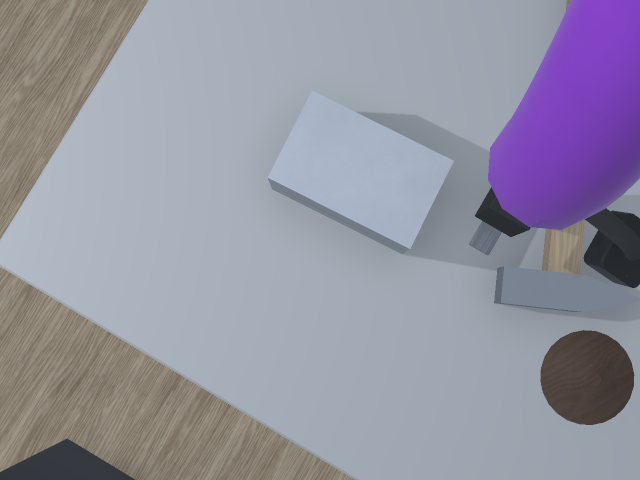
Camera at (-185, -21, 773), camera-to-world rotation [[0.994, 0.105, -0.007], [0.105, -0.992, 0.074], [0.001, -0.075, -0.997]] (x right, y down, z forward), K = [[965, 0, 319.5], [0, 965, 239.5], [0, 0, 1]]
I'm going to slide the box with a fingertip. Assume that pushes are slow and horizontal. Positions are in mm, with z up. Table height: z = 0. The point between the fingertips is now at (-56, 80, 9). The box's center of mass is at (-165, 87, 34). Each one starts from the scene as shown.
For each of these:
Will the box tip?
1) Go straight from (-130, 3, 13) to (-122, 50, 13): No.
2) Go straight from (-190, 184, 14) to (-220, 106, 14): No.
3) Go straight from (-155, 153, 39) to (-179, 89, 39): No.
